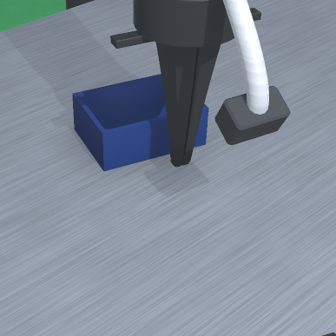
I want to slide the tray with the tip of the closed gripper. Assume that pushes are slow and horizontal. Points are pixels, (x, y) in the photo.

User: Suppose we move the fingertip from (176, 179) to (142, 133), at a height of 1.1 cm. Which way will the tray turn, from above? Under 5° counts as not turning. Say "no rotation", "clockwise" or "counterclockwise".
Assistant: no rotation
